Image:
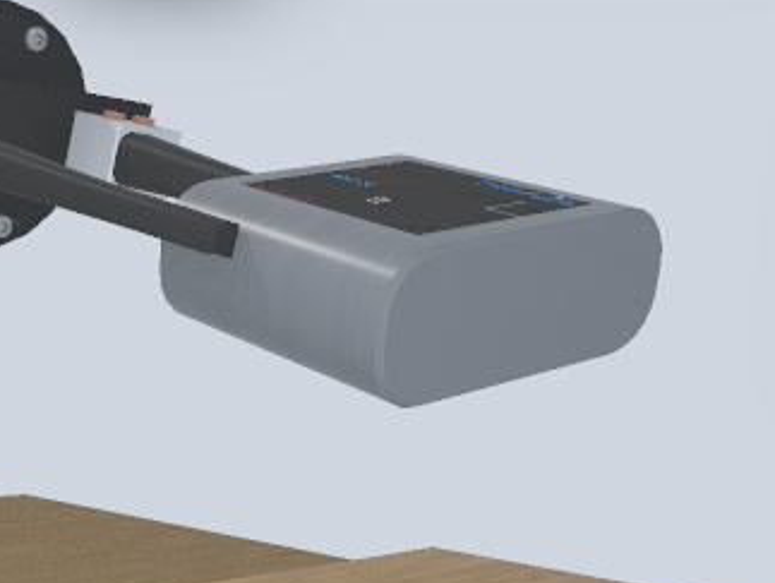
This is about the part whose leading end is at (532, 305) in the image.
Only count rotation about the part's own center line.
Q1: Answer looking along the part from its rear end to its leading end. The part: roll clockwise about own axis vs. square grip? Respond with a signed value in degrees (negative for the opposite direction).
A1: 13
